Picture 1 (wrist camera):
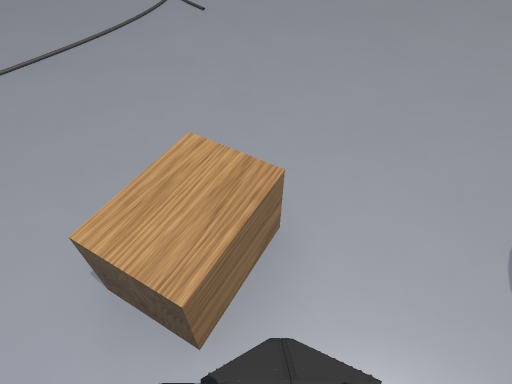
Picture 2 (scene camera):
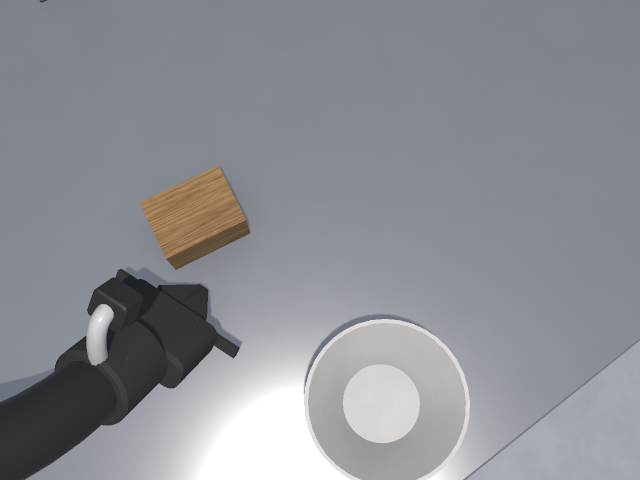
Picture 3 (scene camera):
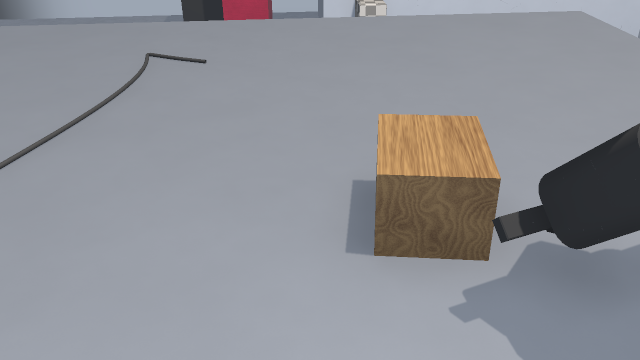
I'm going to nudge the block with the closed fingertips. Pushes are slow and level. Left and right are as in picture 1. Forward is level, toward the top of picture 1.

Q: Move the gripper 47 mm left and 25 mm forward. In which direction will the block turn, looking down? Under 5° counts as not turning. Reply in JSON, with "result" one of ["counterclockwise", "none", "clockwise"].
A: {"result": "clockwise"}

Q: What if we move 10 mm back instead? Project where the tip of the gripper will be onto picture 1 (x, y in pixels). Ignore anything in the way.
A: (281, 372)

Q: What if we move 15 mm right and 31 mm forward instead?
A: (308, 279)

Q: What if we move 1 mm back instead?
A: (280, 349)
